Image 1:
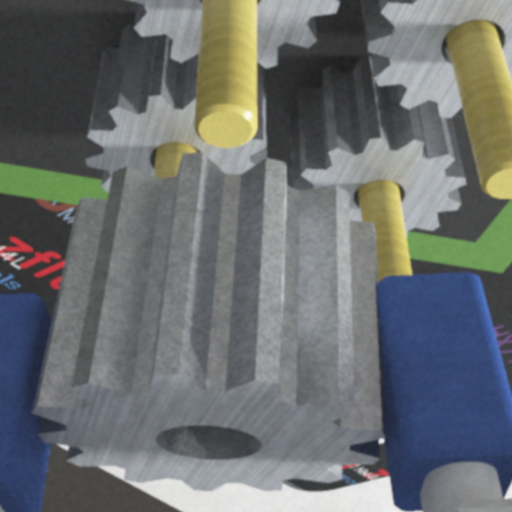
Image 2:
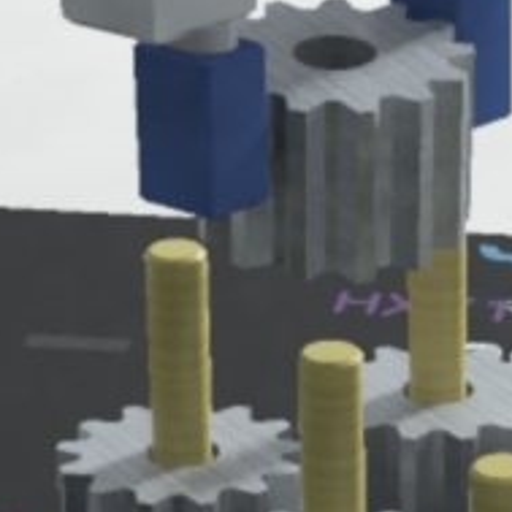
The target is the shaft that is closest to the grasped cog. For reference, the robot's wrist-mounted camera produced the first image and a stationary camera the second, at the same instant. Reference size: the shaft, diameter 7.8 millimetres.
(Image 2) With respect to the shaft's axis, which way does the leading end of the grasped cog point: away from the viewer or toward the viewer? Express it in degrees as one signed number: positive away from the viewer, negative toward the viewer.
5
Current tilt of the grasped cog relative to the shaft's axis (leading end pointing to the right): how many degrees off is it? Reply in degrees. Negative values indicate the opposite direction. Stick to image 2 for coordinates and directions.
-1
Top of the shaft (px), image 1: (225, 130)
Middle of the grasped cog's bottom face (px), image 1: (225, 243)
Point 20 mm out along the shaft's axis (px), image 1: (221, 265)
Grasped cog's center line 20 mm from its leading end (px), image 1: (210, 424)
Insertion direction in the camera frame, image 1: [-0.01, -0.75, 0.66]
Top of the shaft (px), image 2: (330, 351)
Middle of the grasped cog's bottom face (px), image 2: (333, 221)
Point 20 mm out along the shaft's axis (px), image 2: (328, 196)
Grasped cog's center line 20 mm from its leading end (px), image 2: (334, 66)
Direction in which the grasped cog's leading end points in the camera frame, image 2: [-0.04, 0.83, 0.55]
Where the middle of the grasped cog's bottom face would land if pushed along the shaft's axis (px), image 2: (334, 351)
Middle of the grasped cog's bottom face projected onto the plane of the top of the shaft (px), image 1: (228, 132)
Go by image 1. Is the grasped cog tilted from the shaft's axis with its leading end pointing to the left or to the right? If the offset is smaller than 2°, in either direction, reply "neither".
Right
